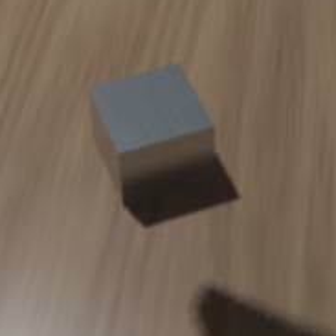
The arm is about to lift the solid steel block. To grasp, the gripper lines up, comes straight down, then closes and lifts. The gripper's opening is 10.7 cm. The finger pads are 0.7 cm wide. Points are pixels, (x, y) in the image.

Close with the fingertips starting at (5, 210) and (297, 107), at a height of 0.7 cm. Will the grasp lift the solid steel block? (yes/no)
yes
